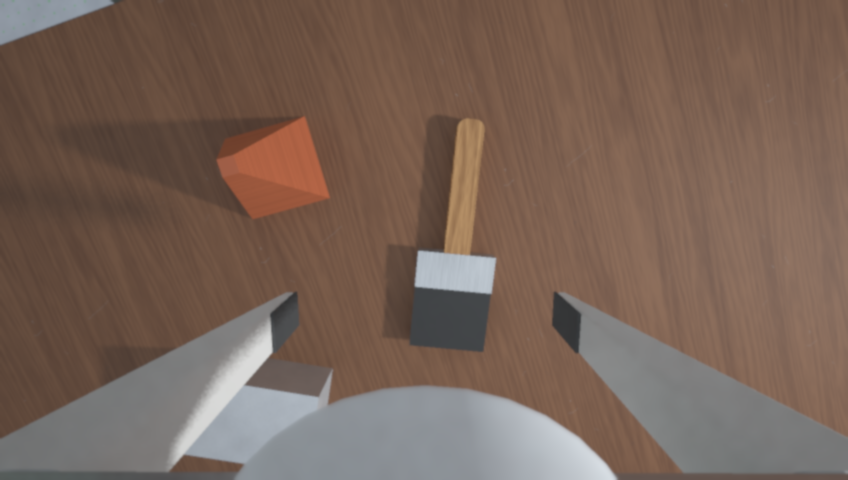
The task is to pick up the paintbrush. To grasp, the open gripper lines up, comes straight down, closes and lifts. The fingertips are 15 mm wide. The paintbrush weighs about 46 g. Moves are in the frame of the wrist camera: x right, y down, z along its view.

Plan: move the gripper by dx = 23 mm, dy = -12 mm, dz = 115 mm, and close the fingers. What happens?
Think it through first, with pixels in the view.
Open fingertips: (381, 263) and (531, 263)
Their height above the table: 6 mm
Way in: clear.
The fingers overlap it by 7 mm from their tips.
Width at the pads: 55 mm
Once gripped, the pads press on it head-on.
Weight: about 46 g
Center of mass: (455, 262), 1 mm horizontally from the middle of where it's gripped
The pads can hold that.
Answer: It's held firmly, and lifts cleanly.
